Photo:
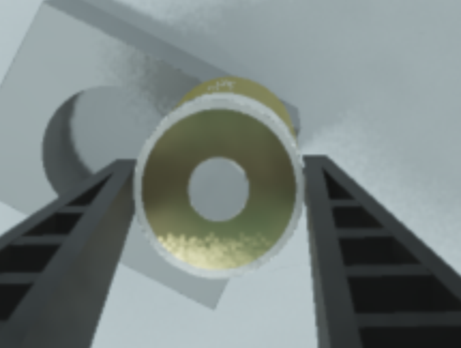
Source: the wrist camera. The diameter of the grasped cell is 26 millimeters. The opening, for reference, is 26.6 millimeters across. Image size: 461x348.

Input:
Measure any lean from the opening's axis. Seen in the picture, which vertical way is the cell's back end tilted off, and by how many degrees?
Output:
Up, 5°
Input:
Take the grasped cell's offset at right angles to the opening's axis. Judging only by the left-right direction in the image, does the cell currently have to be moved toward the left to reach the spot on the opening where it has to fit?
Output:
Yes
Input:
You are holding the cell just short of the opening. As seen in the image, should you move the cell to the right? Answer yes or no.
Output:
No
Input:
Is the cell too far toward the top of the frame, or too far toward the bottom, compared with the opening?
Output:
Too far toward the top
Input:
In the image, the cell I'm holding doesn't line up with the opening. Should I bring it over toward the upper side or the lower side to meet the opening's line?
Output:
lower
